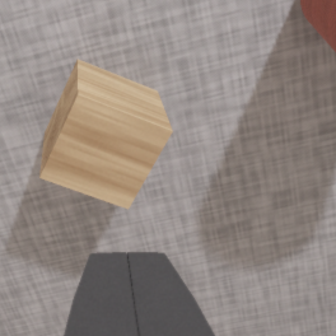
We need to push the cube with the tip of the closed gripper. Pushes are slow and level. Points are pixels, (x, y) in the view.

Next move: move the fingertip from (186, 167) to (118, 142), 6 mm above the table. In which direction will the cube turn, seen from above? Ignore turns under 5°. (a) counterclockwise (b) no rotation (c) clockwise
c
